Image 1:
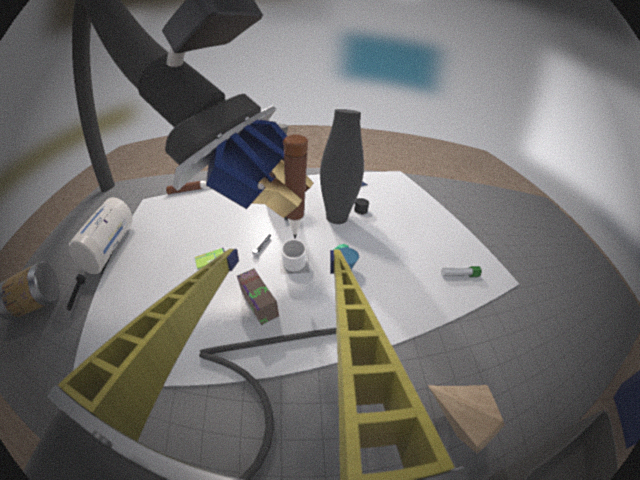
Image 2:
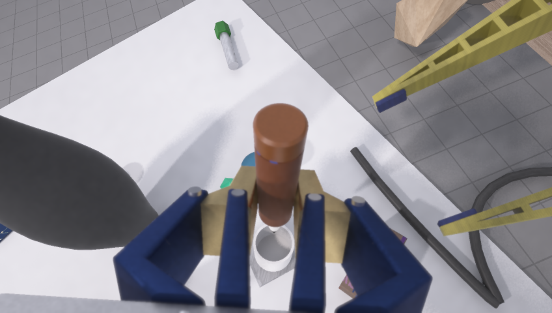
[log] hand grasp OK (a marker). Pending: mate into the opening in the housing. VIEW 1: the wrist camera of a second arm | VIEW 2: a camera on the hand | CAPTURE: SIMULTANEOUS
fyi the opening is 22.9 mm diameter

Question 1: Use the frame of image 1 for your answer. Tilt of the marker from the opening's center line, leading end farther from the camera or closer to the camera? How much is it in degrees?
0°
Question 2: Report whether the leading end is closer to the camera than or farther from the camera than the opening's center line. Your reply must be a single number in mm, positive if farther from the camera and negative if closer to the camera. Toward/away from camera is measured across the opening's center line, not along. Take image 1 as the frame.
-0.4
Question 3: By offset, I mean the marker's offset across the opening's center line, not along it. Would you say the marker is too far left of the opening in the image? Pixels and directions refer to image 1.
No
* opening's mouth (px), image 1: (293, 248)
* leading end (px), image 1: (295, 238)
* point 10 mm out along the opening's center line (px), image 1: (293, 242)
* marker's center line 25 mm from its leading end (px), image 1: (295, 220)
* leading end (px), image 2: (274, 231)
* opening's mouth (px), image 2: (273, 242)
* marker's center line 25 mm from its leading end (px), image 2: (274, 216)
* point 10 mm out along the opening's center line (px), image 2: (274, 237)
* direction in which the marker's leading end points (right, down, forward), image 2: [-0.02, 0.52, 0.85]
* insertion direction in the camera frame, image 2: [-0.02, 0.52, 0.85]
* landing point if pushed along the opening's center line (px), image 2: (273, 240)
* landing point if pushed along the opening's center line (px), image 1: (295, 248)
